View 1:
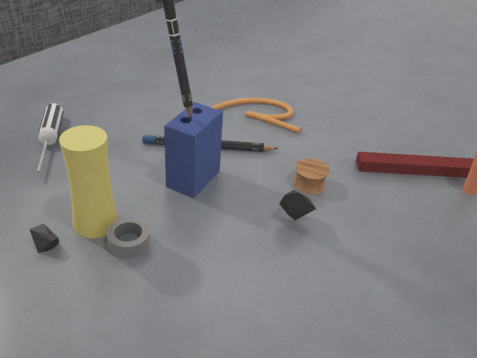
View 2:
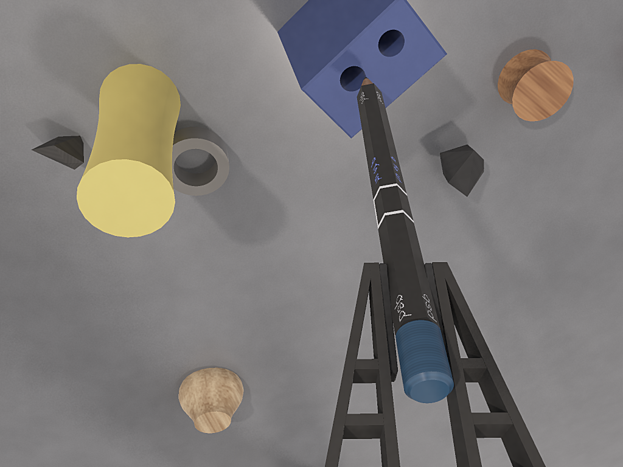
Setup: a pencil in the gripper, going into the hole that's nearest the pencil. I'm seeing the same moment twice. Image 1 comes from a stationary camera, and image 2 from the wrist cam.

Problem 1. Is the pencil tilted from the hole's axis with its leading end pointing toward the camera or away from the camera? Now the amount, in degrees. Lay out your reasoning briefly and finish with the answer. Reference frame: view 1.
Leading end at [191, 119]
50 mm back along its center line: [181, 67]
If it were straight, that would be at [191, 65]
The difference has a component of 1.5 px toward the camera
At about 0.56 px/mm, that's 1.5 / 0.56 = 2.7 mm
Its back end leans asin(2.7 / 50) = 3° that way, so its leading end points away from the camera
So: 3° away

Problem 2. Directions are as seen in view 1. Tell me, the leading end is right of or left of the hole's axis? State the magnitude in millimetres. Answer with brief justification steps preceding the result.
Leading end at [191, 119], hole at [185, 120]
Gap along the axis ≈ 0.2 mm
Pushed straight in, it lands at [191, 119]
Its miss has a component of 5.4 px right
Scale that way ≈ 1.17 px/mm
Offset = 5.4 / 1.17 = 4.6 mm
So: 4.6 mm right

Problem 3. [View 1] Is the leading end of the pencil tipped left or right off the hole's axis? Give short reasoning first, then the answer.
Leading end at [191, 119]
50 mm back along its center line: [181, 67]
If it were straight, that would be at [191, 65]
The difference has a component of 10.7 px left
At about 1.27 px/mm, that's 10.7 / 1.27 = 8.4 mm
Its back end leans asin(8.4 / 50) = 10° that way, so its leading end points right
So: Right

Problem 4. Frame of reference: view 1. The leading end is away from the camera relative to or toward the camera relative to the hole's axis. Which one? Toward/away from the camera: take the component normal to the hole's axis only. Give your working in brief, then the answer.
View 1: leading end at [191, 119], hole at [185, 120]
View 2: leading end at [365, 77], hole at [352, 78]
Let g be the gap along the axis, d the offset away from view 1's camera, and s the offset to the right in view 1
s ≈ 4.6 mm
In view 1 it looks 1.0 mm out along the axis: 0.85 g + 0.53 d = 1.0
In view 2 it looks 2.3 mm out along the axis: 0.45 g - 0.59 d + 0.67 s = 2.3
Solving: g = 0.2 mm, d = 1.5 mm
So: Away
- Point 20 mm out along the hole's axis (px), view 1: [185, 99]
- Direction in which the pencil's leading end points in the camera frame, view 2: [0.00, -0.62, 0.79]
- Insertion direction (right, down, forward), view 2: [-0.18, -0.60, 0.78]
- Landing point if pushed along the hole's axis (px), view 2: [365, 77]
